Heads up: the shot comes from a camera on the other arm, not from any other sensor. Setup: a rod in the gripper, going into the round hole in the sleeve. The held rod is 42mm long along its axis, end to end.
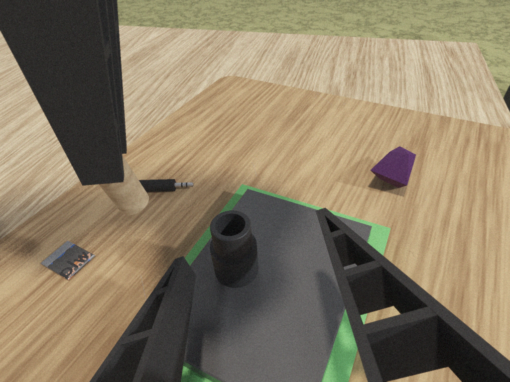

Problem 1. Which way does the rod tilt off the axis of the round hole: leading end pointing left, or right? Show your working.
Leading end at (133, 202)
10 mm back along its center line: (122, 186)
If it were straight, that would be at (126, 182)
The difference has a component of 4.5 px left
At about 2.88 px/mm, that's 4.5 / 2.88 = 1.6 mm
Its top leans asin(1.6 / 10) = 9° that way, so its leading end points right
Answer: right
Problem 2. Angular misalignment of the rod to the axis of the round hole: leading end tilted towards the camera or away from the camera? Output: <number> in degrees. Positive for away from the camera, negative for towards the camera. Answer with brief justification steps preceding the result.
Leading end at (133, 202)
10 mm back along its center line: (122, 186)
If it were straight, that would be at (126, 182)
The difference has a component of 1.7 px towards the camera
At about 1.68 px/mm, that's 1.7 / 1.68 = 1.0 mm
Its top leans asin(1.0 / 10) = 6° that way, so its leading end points away from the camera
Answer: +6
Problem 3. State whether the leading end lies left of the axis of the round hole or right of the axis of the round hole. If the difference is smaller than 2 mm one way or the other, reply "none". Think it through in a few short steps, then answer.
Leading end at (133, 202), round hole at (230, 224)
Gap along the axis ≈ 23.7 mm
Pushed straight in, it lands at (149, 241)
Its miss has a component of 82.4 px left
Scale that way ≈ 2.32 px/mm
Offset = 82.4 / 2.32 = 35.5 mm
Answer: left
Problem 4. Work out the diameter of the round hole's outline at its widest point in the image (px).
30
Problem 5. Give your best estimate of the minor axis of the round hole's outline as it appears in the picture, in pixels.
22
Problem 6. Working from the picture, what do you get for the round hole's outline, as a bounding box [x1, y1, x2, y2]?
[215, 213, 245, 236]
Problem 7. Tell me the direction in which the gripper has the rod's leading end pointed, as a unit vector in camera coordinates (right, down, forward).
[0.16, 0.62, 0.76]
